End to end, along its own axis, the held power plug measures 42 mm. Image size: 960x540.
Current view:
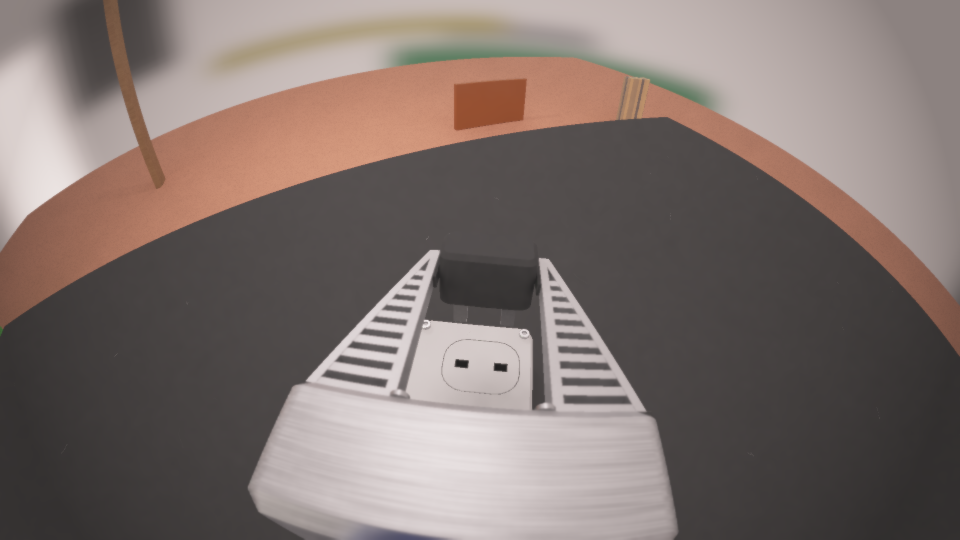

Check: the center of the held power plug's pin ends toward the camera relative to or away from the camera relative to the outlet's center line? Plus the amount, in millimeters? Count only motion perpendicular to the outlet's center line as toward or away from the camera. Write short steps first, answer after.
Lower end at x=483, y=321, outlet at x=481, y=365
Gap along the axis ≈ 40.3 mm
Pushed straight in, it lands at x=480, y=365
Its miss has a component of 0.1 px toward the camera
Scale that way ≈ 1.51 px/mm
Offset = 0.1 / 1.51 = 0.1 mm
Final answer: toward, 0.1 mm
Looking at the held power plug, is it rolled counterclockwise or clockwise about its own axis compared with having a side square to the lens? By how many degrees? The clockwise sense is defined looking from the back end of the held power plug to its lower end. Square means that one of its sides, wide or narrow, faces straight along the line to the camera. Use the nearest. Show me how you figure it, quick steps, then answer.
Across its lower end, its midline runs from x=453, y=318 to x=513, y=324
Square to the camera, that would run from x=453, y=319 to x=513, y=324
So it's rolled about 0°
Final answer: 0 deg
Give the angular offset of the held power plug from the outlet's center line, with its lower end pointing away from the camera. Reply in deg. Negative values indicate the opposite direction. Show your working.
If it were straight, the held power plug would be seen about 38° from end-on
It's seen about 47° from end-on
Its back end leans 47 - 38 = 9° away from the camera, so its lower end points toward the camera
Final answer: -9
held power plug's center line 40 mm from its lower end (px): x=489, y=249
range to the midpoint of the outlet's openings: 20.0 cm
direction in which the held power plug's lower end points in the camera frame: [-0.06, 0.82, 0.57]
